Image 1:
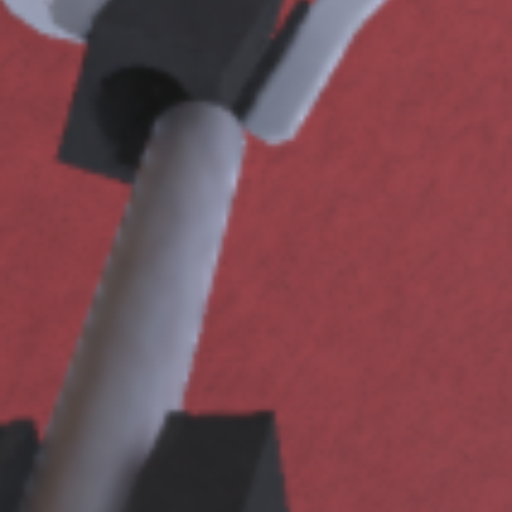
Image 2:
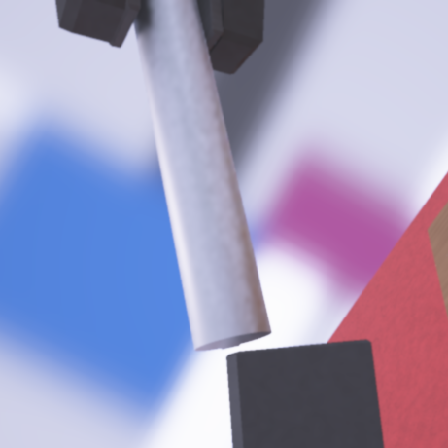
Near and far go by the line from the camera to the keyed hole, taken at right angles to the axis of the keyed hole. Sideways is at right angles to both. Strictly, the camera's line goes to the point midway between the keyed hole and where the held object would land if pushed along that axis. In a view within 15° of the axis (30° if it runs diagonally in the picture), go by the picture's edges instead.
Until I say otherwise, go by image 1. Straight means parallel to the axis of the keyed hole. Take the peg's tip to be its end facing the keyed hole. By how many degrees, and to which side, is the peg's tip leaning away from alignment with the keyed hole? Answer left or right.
8 degrees, left
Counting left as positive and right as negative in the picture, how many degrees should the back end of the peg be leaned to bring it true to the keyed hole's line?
8°
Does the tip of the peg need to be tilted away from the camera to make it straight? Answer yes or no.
yes
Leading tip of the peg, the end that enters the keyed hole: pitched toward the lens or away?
Toward the lens
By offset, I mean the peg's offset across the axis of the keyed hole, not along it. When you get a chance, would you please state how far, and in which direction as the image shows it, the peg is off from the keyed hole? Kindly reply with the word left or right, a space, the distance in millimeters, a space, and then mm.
right 7.1 mm
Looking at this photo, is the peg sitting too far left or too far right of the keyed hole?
It's sitting too far right.
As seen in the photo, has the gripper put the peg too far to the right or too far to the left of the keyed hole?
It has put it too far to the right.
